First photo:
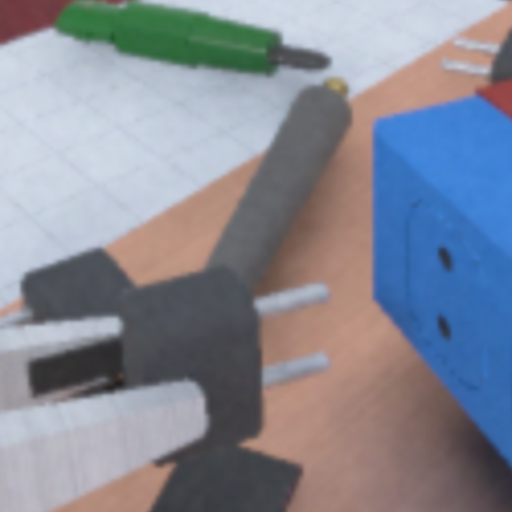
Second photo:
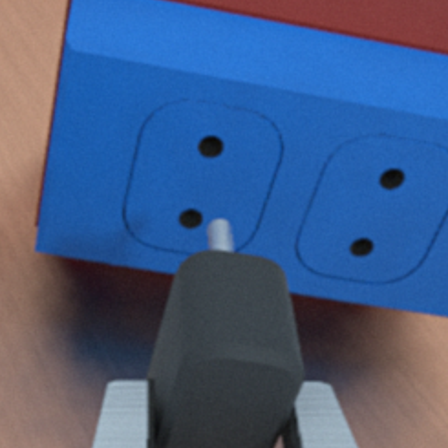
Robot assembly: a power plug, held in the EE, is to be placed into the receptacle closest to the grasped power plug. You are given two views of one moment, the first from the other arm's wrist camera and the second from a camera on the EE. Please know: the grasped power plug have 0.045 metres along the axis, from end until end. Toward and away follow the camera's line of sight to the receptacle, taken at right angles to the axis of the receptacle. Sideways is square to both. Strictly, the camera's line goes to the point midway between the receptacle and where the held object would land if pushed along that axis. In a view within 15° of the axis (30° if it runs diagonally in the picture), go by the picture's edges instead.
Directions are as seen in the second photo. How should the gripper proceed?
It's lined up and straight, so slide it straight in.
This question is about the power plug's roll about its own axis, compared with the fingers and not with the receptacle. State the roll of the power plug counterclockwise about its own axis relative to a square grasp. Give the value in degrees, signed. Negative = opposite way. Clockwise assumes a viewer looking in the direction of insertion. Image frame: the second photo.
-11.0
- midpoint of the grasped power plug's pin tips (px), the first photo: (326, 327)
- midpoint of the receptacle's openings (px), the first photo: (444, 293)
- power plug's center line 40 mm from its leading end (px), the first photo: (155, 374)
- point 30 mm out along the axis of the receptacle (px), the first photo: (324, 327)
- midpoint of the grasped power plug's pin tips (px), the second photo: (207, 266)
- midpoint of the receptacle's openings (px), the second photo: (200, 184)
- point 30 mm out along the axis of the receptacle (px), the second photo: (206, 267)
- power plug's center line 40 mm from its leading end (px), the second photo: (218, 418)
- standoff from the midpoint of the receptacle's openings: 29.7 mm
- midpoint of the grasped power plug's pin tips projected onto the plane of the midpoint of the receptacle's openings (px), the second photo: (200, 183)
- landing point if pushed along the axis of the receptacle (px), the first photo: (445, 293)
